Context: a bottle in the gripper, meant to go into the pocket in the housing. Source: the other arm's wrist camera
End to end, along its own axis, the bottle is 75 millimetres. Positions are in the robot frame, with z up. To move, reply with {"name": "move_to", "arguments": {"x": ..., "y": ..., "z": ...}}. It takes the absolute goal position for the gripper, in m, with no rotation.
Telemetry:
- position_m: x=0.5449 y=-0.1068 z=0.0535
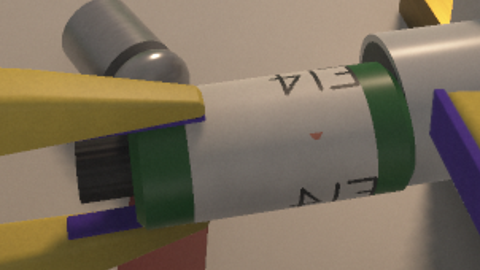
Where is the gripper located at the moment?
x=0.5449 y=-0.1068 z=0.0535
